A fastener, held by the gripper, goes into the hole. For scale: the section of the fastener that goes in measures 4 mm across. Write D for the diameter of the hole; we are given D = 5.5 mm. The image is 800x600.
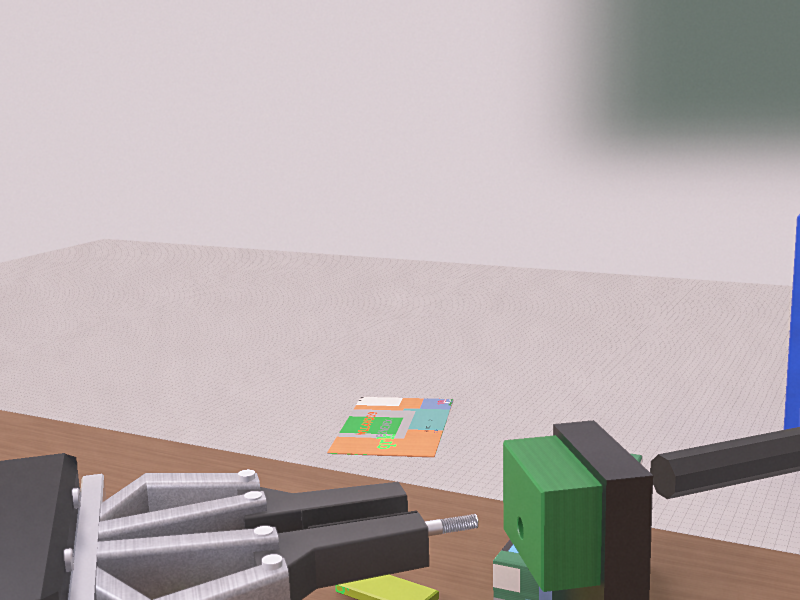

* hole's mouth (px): (520, 528)
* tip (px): (476, 521)
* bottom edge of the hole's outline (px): (521, 538)
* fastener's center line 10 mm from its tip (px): (440, 526)
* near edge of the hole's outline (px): (523, 527)
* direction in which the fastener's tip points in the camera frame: [0.96, -0.10, 0.25]
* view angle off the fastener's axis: 73°
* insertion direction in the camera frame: [0.98, -0.07, 0.17]
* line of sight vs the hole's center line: 75°
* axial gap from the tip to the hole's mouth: 10.0 mm
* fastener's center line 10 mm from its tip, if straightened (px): (439, 525)
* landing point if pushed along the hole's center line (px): (512, 517)
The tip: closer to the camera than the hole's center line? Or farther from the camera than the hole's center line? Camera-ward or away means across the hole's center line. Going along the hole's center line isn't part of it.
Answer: farther
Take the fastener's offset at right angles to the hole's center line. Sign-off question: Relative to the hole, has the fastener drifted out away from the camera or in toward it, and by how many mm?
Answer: Out away from the camera, 6.2 mm
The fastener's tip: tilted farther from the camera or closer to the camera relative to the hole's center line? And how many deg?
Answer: farther, 4°
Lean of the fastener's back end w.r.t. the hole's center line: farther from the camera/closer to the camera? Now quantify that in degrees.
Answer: closer, 4°
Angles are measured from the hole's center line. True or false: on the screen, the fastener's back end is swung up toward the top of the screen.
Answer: False
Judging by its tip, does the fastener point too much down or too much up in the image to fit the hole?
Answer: up
